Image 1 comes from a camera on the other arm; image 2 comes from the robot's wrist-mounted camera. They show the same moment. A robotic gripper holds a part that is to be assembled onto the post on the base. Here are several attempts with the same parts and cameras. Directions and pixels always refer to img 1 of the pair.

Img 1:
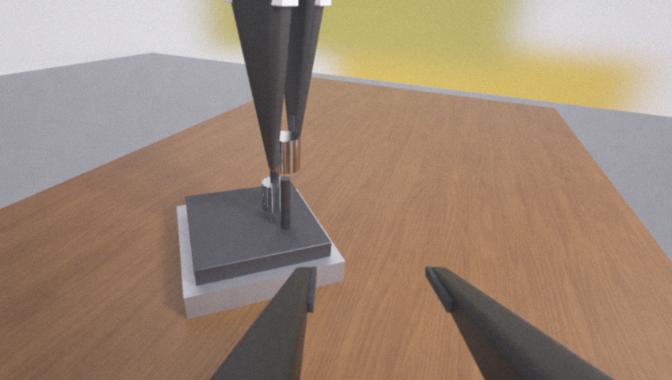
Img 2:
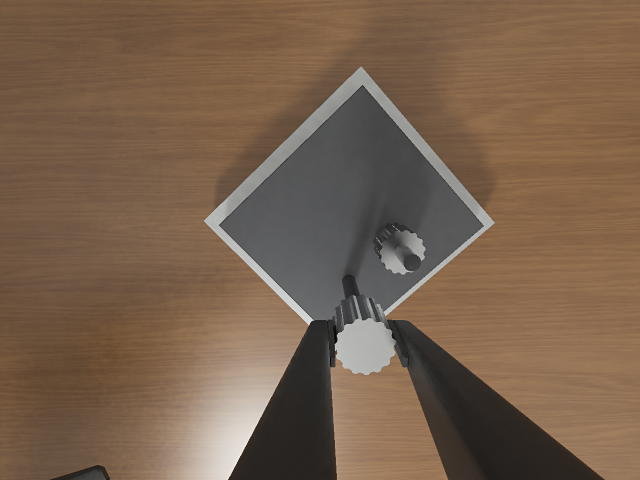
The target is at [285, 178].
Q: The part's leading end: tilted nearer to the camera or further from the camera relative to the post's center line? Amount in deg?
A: 0 degrees
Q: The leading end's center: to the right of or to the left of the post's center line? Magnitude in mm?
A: 0.0 mm
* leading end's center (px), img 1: [285, 167]
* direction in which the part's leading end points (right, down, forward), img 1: [-0.05, 0.88, 0.47]
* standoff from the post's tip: 8.1 mm

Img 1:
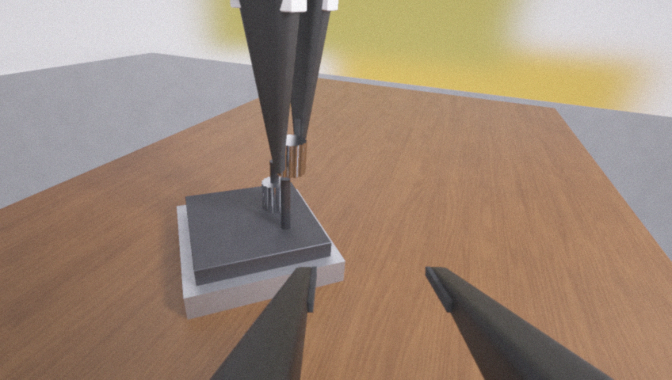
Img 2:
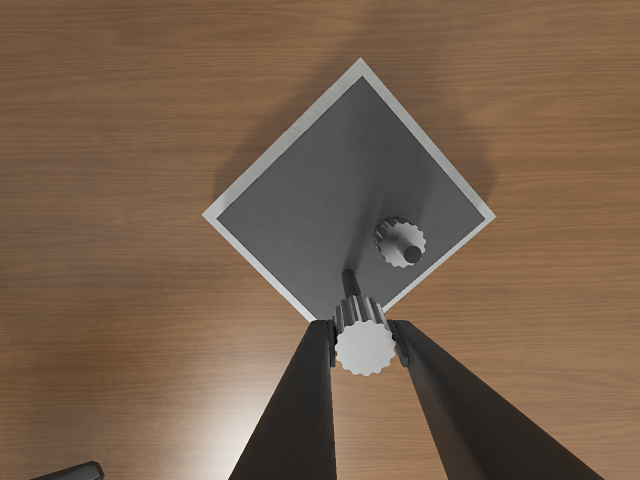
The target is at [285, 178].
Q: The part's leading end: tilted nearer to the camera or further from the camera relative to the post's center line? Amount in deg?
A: further, 1 degree
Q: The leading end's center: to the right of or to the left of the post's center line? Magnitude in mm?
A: right, 3.6 mm
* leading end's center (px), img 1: [290, 171]
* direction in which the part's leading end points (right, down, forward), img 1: [-0.08, 0.87, 0.48]
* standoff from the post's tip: 5.9 mm

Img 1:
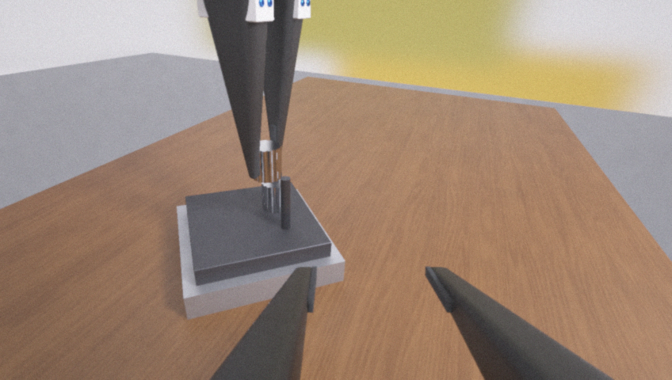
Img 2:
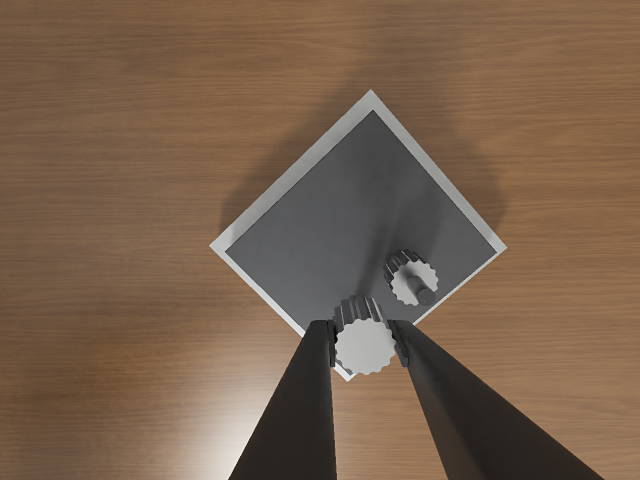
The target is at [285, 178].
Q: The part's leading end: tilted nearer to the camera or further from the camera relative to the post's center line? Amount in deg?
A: 0 degrees
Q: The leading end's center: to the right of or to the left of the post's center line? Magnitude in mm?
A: left, 12.7 mm
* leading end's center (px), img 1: [267, 176]
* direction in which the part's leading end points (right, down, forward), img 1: [-0.05, 0.88, 0.47]
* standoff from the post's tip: 0.6 mm
